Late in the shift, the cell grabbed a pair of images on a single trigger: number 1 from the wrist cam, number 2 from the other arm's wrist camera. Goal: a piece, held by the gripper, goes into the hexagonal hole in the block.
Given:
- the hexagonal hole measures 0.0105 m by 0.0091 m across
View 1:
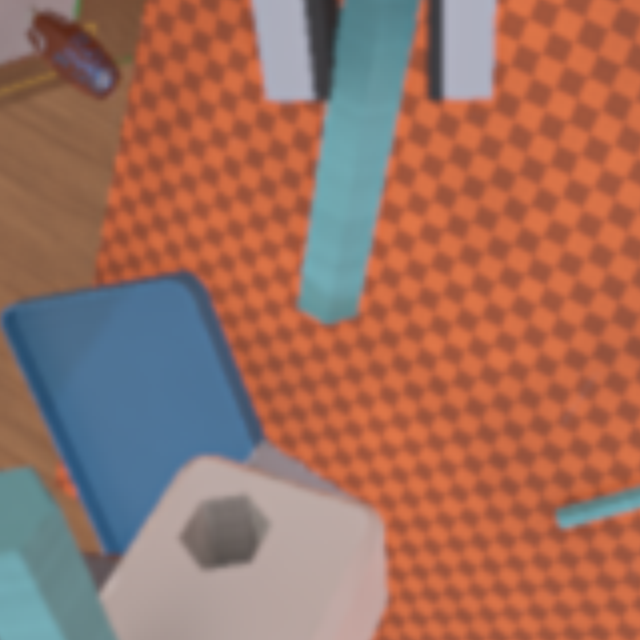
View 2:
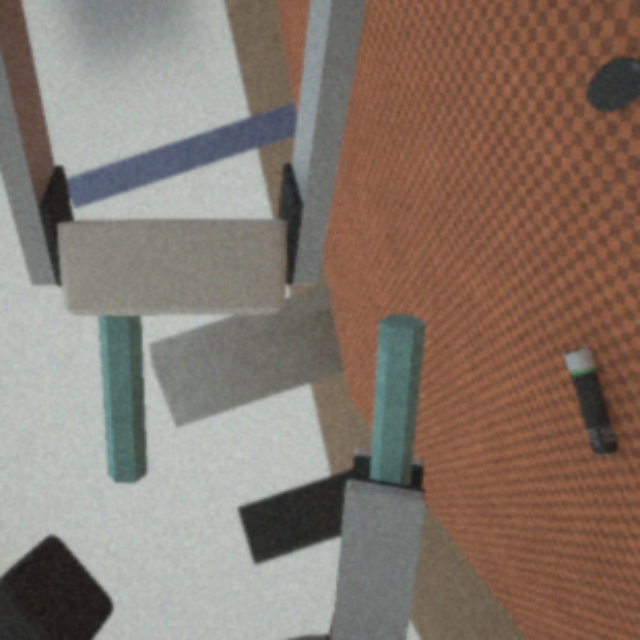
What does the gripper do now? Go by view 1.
Tilt the piece's back end 11° to the left, pivoting on its tip. Twist it 21° clockwise, as seen from its back end. Move the piece 16.6 mm to the left and 30.1 mm nearer to the camera. Then guide it straight in.
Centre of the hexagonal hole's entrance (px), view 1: (225, 531)
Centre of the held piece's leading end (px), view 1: (328, 302)
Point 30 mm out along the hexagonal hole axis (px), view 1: (180, 355)
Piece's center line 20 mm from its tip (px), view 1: (348, 186)
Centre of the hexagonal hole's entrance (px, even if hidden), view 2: (233, 307)
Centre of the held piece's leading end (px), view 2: (402, 320)
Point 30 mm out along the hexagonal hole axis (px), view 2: (232, 440)
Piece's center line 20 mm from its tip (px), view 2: (395, 404)
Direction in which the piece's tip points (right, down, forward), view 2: [-0.09, -0.90, -0.44]
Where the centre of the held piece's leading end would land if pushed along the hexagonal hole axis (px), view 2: (403, 308)
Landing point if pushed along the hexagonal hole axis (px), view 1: (329, 315)
